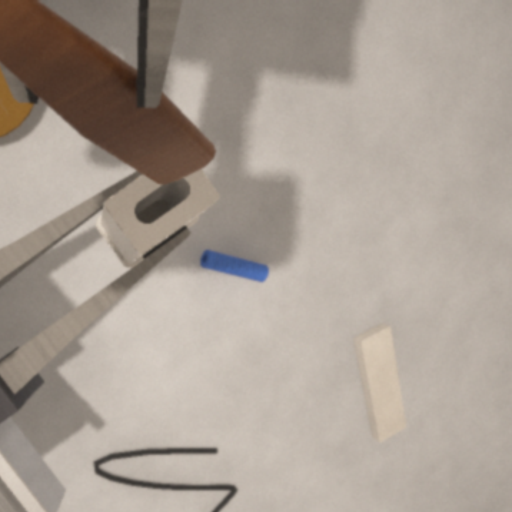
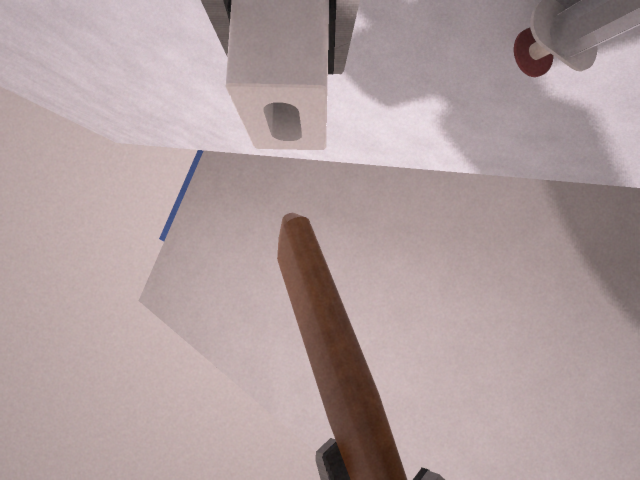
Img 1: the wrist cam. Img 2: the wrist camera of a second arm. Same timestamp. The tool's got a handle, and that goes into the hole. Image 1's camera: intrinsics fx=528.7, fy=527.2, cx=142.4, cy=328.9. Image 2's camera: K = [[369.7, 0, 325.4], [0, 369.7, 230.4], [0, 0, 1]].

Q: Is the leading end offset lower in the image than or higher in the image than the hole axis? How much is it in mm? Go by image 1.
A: 3.9 mm higher
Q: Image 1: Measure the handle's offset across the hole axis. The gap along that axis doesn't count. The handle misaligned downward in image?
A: No
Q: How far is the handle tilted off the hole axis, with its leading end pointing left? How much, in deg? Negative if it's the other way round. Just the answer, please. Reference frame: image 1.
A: -32
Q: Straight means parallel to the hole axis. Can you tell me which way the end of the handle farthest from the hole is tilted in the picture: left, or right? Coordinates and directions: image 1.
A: Left
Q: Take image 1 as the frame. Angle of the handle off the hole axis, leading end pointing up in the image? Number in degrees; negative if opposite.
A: -3
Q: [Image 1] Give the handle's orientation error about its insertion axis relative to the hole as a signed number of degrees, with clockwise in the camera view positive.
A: 17°
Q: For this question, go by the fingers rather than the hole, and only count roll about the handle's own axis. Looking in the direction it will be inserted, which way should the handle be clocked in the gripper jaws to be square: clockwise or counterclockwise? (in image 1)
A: Clockwise
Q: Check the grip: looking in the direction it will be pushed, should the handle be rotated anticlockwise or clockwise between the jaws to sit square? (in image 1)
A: It should be rotated clockwise between the jaws.
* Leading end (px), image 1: [189, 167]
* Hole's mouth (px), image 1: [162, 200]
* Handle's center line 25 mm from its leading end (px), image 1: [147, 134]
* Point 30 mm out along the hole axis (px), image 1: [180, 175]
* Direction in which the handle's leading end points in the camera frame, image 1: [0.43, 0.00, 0.90]
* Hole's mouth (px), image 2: [284, 123]
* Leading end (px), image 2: [287, 227]
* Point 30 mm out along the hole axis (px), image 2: [278, 259]
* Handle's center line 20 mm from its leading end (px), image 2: [316, 306]
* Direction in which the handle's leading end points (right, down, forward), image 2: [-0.33, -0.78, 0.53]
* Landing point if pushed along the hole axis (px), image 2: [291, 133]
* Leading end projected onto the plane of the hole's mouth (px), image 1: [174, 187]
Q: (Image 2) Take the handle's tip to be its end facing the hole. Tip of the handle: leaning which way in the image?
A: Left
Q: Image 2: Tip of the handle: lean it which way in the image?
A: Right
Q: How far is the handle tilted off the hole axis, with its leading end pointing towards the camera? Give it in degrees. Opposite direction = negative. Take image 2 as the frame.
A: -27
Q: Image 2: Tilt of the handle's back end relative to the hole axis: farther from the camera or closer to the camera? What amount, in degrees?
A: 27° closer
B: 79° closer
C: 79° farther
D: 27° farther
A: A
